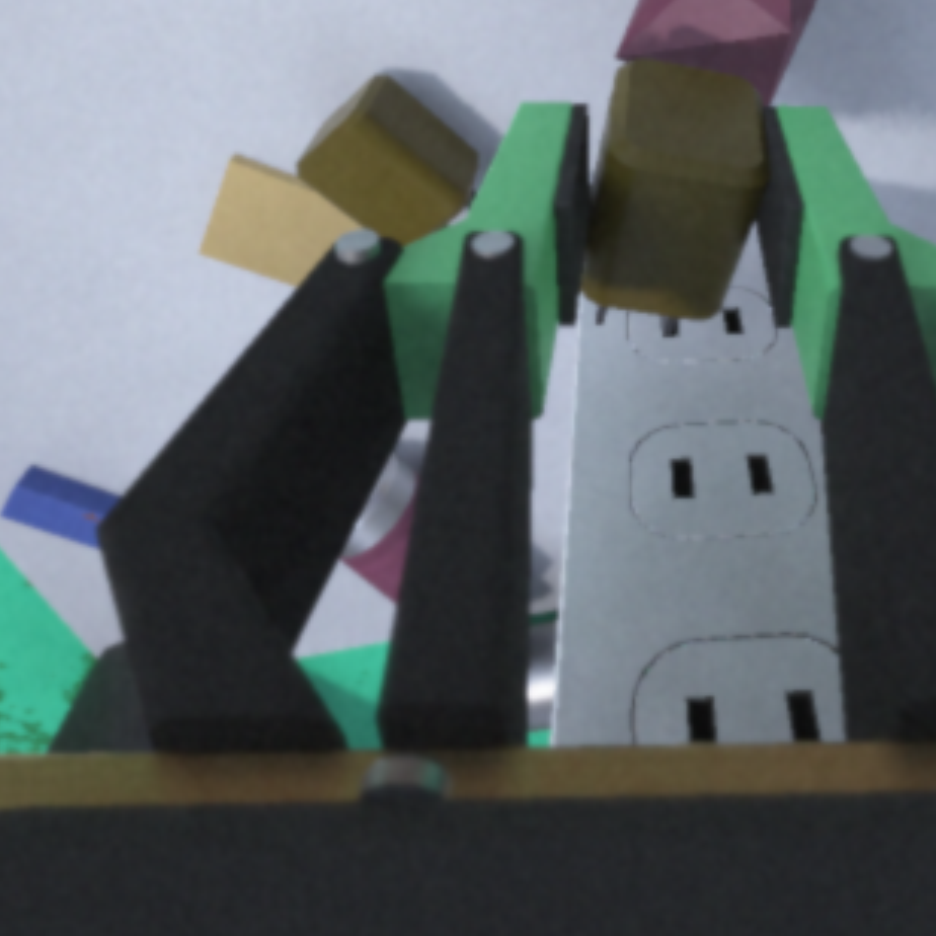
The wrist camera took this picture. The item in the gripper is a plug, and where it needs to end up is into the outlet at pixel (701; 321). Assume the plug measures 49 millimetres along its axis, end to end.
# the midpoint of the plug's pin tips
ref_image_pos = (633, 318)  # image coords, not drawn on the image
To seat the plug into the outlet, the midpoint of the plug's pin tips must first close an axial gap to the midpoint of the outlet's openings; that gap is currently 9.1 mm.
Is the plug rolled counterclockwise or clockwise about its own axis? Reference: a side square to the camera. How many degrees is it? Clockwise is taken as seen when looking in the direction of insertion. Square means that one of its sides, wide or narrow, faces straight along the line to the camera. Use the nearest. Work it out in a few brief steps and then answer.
Across its tip, its midline runs from (595, 313) to (670, 324)
Square to the camera, that would run from (596, 308) to (669, 329)
So it's rolled about 10° counterclockwise
Answer: counterclockwise, 10°

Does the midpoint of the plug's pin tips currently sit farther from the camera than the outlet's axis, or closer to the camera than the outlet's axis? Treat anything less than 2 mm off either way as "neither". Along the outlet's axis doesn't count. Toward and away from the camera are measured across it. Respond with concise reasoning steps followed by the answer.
Tip at (633, 318), outlet at (701, 321)
Gap along the axis ≈ 9.1 mm
Pushed straight in, it lands at (634, 356)
Its miss has a component of 33.1 px closer to the camera
Scale that way ≈ 3.3 px/mm
Offset = 33.1 / 3.3 = 10.0 mm
Answer: closer

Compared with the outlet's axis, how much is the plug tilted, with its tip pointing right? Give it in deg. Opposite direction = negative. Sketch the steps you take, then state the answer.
Tip at (633, 318)
30 mm back along its center line: (667, 200)
If it were straight, that would be at (628, 179)
The difference has a component of 39.2 px right
At about 5.93 px/mm, that's 39.2 / 5.93 = 6.6 mm
Its rear end leans asin(6.6 / 30) = 13° that way, so its tip points left
Answer: -13

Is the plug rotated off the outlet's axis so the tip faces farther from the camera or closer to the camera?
farther
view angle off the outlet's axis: 51°
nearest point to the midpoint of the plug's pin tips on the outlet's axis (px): (701, 285)
